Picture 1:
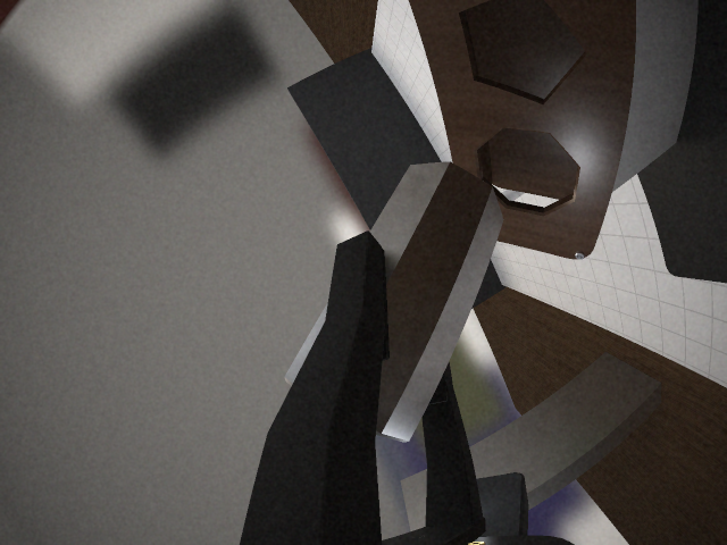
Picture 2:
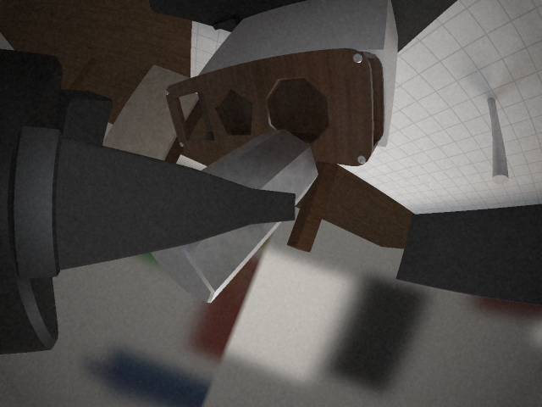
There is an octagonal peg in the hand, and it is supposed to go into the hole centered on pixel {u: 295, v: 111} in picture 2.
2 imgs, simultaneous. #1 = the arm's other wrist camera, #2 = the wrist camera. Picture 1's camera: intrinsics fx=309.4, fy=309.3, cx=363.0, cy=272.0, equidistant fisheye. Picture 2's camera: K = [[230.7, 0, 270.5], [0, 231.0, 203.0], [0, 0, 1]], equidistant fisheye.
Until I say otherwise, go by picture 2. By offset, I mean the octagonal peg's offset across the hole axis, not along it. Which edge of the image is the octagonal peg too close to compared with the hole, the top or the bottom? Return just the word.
bottom
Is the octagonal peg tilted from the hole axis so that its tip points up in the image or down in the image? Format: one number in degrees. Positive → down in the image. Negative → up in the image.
-1
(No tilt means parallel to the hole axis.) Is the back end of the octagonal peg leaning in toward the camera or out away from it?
toward
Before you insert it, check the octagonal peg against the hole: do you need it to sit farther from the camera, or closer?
Closer
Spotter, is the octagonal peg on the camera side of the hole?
No
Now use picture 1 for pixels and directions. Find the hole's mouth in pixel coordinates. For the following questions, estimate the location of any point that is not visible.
(526, 175)
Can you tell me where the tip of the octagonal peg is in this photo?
(451, 201)
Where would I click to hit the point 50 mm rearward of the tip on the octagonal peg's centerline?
(392, 320)
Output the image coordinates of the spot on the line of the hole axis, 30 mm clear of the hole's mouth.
(510, 232)
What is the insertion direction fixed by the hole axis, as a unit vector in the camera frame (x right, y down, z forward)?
[0.48, -0.80, 0.36]
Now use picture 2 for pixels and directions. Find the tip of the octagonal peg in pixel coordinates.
(284, 163)
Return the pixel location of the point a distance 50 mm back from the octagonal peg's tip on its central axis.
(225, 213)
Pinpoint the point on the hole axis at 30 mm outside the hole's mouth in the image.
(265, 125)
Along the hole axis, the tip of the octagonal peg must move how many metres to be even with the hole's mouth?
0.0202 m
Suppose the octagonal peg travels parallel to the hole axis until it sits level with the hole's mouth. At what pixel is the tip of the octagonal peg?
(301, 150)
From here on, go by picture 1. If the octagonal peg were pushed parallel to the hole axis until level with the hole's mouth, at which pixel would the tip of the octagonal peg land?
(466, 168)
